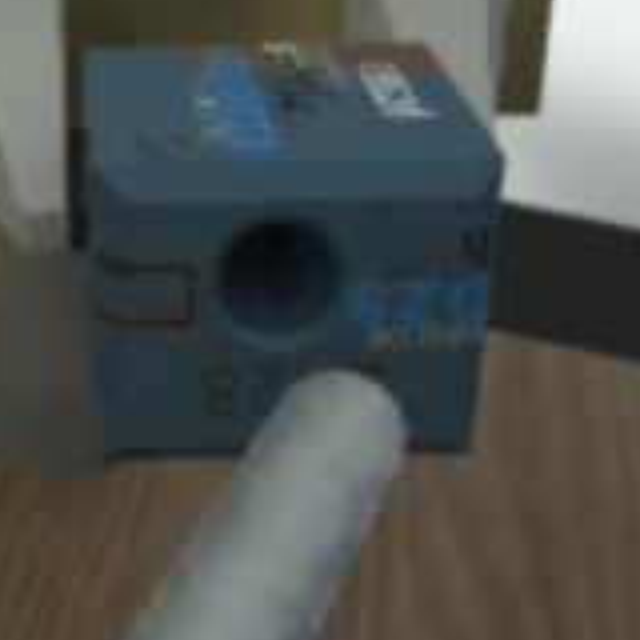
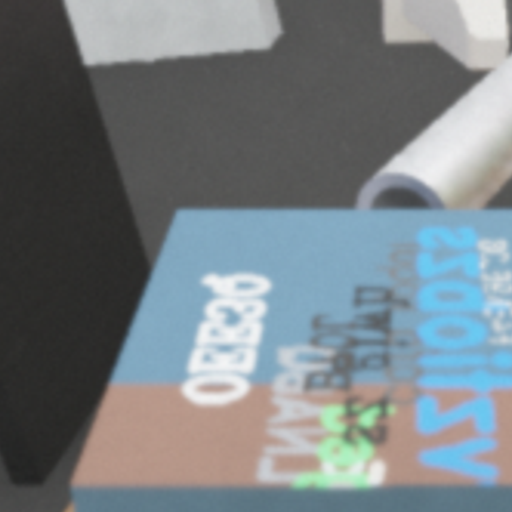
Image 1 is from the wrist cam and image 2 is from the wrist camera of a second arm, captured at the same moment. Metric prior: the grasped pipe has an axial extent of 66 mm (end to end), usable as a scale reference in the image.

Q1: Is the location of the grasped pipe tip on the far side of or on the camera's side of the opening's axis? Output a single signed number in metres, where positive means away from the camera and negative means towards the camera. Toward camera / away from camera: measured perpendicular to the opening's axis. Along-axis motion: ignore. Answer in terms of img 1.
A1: 0.0026

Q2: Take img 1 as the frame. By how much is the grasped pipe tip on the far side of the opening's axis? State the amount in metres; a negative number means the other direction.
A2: 0.0026

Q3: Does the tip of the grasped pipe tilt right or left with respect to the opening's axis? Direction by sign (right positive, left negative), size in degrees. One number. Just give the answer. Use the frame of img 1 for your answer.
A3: 21

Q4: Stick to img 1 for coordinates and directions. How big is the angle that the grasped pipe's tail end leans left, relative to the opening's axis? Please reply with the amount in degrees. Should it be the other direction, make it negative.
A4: 21

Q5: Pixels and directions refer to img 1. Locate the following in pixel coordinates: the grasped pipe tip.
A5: (339, 431)

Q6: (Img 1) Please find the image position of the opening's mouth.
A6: (280, 285)

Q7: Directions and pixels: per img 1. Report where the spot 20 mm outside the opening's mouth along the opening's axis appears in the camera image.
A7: (313, 394)

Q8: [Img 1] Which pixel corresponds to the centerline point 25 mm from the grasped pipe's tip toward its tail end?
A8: (238, 611)

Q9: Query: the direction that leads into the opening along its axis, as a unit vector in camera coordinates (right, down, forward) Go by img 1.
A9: [0.00, -0.50, 0.87]

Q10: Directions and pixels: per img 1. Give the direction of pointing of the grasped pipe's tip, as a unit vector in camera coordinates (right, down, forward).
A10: [0.39, -0.46, 0.80]

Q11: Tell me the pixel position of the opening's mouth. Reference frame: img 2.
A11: (422, 310)

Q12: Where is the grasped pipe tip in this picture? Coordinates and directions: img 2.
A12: (402, 219)

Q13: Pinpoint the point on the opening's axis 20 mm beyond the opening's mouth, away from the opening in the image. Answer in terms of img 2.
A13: (421, 206)

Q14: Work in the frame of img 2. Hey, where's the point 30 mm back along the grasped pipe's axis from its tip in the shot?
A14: (507, 115)

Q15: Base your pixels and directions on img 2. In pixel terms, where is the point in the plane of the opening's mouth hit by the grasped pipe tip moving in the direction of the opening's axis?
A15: (400, 334)

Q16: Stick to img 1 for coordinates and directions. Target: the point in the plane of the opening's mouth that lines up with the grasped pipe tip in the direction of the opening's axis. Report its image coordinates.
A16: (299, 308)
